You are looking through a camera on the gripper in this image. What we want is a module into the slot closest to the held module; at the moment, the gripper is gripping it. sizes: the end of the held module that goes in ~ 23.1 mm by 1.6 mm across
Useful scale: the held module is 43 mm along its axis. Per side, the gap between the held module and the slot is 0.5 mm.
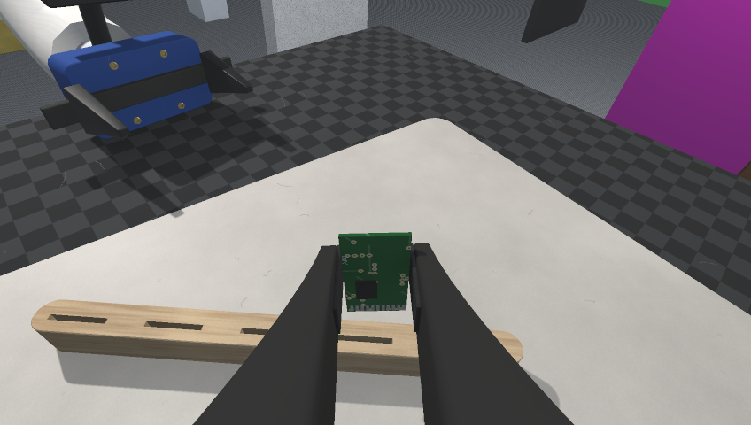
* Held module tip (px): [376, 309]
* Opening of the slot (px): [364, 339]
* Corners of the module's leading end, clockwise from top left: [347, 308], [406, 307], [406, 310], [347, 311]
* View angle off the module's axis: 32 deg
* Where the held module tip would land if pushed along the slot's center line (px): [373, 333]
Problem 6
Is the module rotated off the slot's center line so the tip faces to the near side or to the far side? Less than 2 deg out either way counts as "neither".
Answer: neither
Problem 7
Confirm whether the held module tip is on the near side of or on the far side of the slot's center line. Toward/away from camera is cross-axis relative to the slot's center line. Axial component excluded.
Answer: Far side
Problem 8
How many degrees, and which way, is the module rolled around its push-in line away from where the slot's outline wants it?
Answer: 3° counterclockwise.
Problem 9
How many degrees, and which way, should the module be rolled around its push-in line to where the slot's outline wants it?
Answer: 3° clockwise.
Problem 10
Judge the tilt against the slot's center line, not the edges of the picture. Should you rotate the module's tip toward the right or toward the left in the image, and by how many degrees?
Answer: Toward the left, 5°
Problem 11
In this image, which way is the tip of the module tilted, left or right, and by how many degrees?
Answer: Right, 5 degrees
